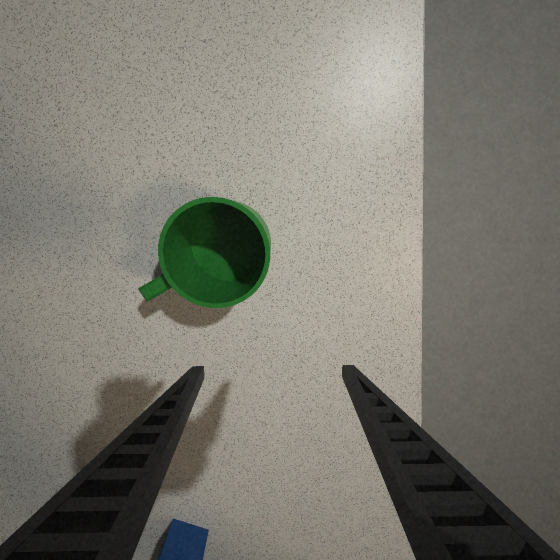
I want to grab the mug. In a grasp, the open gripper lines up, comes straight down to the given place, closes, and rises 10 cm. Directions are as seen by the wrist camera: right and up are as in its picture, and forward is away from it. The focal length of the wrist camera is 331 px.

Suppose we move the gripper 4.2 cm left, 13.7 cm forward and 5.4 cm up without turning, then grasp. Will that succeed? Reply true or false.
false
